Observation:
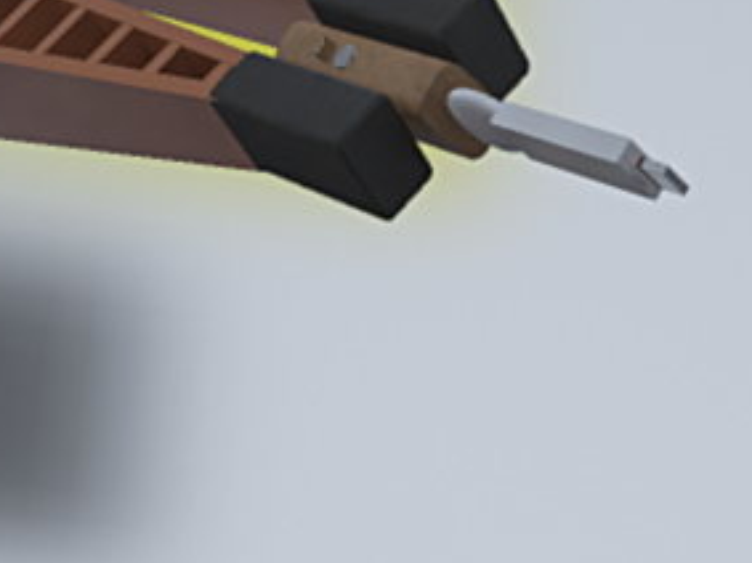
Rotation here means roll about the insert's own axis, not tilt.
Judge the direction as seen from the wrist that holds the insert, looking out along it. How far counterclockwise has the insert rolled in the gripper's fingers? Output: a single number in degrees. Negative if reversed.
-15
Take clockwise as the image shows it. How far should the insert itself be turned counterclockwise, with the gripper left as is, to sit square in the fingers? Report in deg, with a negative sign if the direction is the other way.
-15
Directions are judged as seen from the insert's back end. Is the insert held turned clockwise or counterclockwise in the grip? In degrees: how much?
15° clockwise
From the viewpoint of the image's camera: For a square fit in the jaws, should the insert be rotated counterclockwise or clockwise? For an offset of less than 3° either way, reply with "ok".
clockwise
